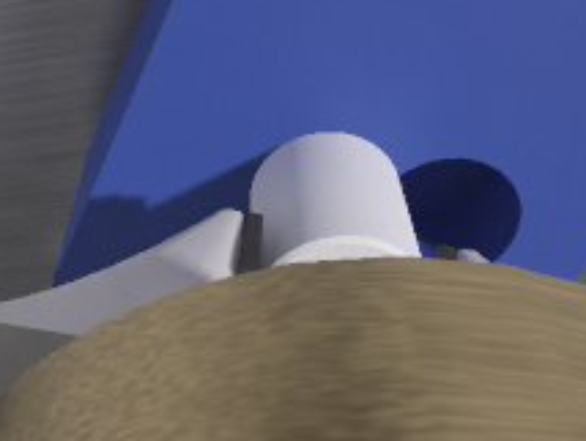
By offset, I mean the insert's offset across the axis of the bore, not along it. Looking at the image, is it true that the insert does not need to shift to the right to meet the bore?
No

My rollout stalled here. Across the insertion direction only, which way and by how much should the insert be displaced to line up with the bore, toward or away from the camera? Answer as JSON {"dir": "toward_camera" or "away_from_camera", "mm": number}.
{"dir": "away_from_camera", "mm": 10}

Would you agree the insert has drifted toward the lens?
Yes
